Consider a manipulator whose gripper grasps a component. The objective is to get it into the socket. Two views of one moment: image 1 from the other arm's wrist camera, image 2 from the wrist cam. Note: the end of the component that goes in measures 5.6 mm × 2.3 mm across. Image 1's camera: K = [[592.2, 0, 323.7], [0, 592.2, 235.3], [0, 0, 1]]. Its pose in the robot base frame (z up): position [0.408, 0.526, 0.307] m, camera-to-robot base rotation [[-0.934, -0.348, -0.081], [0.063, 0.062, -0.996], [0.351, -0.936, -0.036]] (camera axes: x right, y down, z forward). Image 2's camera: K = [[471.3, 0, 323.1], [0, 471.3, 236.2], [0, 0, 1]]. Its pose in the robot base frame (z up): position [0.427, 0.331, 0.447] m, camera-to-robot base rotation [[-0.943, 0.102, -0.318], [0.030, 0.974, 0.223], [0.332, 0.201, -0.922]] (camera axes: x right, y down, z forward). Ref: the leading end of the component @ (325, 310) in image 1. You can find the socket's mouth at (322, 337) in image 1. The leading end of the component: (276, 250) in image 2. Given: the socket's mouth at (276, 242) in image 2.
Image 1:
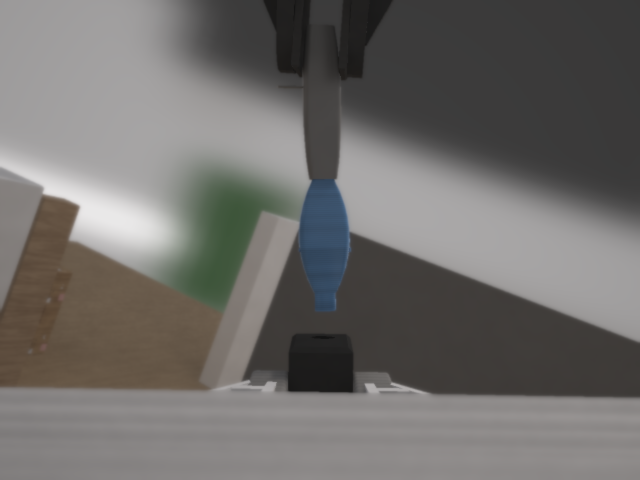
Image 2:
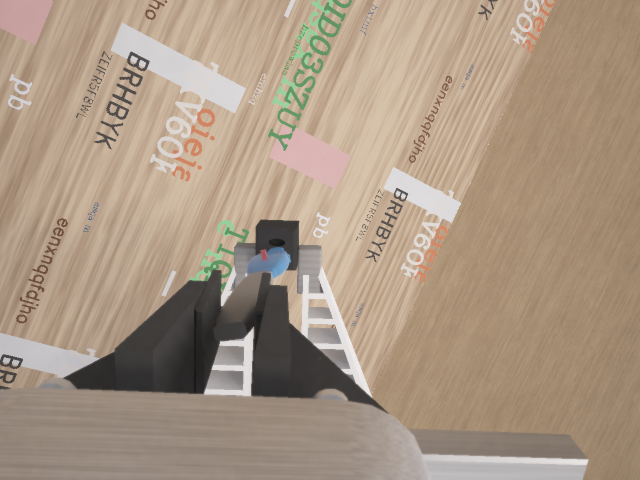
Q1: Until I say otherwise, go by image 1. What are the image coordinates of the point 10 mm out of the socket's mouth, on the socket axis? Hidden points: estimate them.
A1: (323, 299)

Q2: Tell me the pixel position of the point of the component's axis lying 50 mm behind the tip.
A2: (322, 117)

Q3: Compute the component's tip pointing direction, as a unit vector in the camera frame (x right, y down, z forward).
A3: [0.02, 1.00, 0.05]

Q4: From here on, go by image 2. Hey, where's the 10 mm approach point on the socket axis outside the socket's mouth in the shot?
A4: (274, 249)

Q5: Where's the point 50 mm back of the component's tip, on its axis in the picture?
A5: (250, 296)

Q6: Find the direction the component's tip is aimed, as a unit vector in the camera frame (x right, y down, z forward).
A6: [0.04, -0.21, 0.98]

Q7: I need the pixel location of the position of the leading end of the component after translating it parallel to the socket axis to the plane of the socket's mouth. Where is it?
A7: (278, 245)

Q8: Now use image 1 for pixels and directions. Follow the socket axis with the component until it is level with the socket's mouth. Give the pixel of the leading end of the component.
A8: (325, 338)

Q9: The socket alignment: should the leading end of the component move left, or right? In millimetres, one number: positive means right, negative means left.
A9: -0.6

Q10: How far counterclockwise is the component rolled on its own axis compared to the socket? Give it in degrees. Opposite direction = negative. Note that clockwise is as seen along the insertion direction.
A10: 12

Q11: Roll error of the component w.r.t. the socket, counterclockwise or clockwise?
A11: counterclockwise

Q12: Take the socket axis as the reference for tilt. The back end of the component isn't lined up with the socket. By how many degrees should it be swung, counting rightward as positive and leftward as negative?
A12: +2°

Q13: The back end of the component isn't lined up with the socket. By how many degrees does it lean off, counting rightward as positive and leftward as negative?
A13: -2°

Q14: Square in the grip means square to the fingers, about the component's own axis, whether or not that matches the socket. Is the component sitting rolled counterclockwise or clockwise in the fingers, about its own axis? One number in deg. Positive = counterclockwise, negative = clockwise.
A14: 14

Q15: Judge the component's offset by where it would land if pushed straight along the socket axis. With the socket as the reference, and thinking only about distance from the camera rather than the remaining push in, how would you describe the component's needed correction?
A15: Further from the camera

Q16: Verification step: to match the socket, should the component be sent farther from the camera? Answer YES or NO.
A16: YES

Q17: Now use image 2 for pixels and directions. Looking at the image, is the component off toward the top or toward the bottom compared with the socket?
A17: It's off toward the bottom of the image.

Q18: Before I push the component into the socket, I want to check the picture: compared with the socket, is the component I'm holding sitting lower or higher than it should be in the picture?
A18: lower
